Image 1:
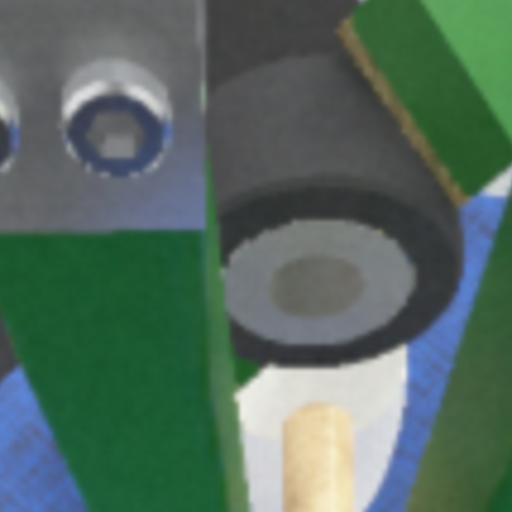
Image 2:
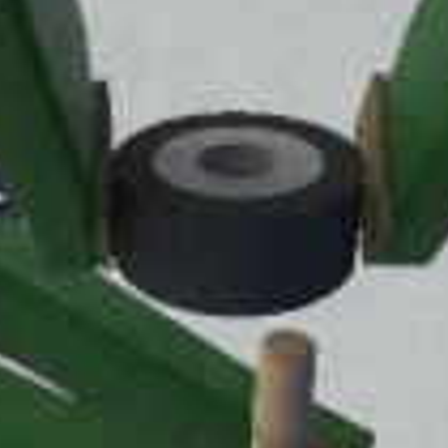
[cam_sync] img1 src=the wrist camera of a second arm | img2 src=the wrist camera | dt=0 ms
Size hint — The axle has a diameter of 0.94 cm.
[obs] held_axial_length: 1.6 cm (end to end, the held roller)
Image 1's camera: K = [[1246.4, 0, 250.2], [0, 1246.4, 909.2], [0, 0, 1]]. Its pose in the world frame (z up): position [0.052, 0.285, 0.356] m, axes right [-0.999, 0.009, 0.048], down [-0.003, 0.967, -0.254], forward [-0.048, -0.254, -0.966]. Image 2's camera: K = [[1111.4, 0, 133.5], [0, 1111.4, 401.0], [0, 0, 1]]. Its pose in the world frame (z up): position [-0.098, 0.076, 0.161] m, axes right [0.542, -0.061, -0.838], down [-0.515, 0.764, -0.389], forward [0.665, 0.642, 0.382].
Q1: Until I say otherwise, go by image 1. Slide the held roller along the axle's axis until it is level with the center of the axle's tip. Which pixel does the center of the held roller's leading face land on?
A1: (317, 372)
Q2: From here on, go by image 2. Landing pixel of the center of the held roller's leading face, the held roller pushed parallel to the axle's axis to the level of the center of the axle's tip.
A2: (231, 320)
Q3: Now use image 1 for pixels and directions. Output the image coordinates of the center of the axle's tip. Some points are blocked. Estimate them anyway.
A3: (317, 418)
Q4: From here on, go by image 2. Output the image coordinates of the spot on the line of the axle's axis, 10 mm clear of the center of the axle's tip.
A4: (291, 286)
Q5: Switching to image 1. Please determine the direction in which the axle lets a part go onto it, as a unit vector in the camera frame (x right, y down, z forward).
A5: [0.00, 0.99, -0.15]
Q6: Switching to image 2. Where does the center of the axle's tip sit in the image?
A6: (287, 342)
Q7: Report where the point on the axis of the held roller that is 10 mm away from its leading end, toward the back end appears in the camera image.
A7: (236, 197)
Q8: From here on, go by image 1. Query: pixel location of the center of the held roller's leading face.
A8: (316, 288)
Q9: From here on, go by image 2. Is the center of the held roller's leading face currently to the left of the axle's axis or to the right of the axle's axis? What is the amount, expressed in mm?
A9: 9 mm left
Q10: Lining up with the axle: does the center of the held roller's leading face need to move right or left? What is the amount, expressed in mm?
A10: 9 mm right
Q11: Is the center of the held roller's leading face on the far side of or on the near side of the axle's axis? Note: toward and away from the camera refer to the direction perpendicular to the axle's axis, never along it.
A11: far side
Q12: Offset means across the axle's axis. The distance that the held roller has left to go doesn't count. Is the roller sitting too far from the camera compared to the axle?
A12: Yes
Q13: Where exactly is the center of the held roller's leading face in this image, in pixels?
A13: (234, 256)
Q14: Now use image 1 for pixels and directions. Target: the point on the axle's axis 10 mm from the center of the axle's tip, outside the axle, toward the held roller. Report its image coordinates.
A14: (316, 349)
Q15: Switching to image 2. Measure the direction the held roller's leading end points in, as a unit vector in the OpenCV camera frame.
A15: [0.02, 0.81, 0.59]
